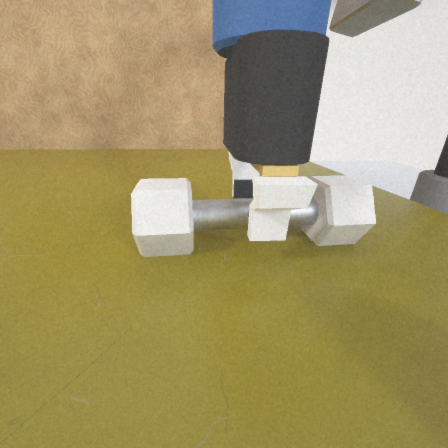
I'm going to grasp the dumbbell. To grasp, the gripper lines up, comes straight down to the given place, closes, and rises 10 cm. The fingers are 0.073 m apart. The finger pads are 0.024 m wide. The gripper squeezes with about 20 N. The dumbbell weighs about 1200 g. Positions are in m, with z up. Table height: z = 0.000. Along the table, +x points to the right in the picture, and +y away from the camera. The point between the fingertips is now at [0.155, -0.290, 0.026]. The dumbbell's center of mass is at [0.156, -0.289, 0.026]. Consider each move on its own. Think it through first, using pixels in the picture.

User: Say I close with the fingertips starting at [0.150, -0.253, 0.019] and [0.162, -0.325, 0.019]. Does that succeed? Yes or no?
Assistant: Open fingertips: [242, 205] and [268, 241]
Their height above the table: 0.019 m
Way in: clear.
The fingers overlap it by 0.019 m from their tips.
Width at the pads: 0.023 m
Once gripped, the pads press on it head-on.
Weight: about 1200 g
Center of mass: [253, 213], 0.001 m horizontally from the middle of where it's gripped
The pads can hold that.
Answer: Yes

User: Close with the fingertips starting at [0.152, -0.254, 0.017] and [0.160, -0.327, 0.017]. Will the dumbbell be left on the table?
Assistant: Open fingertips: [245, 207] and [265, 246]
Their height above the table: 0.017 m
Way in: clear.
The fingers overlap it by 0.021 m from their tips.
Width at the pads: 0.024 m
Once gripped, the pads press on it head-on.
Weight: about 1200 g
Center of mass: [253, 213], 0.001 m horizontally from the middle of where it's gripped
The pads can hold that.
Answer: No.

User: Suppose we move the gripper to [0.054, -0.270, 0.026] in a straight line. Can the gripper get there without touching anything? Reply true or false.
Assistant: Path of the gripper's tip: [253, 213] to [136, 202]
Height above the table: 0.026 m to 0.026 m
After 0.039 m, a finger hits the dumbbell at [192, 230].
Answer: false
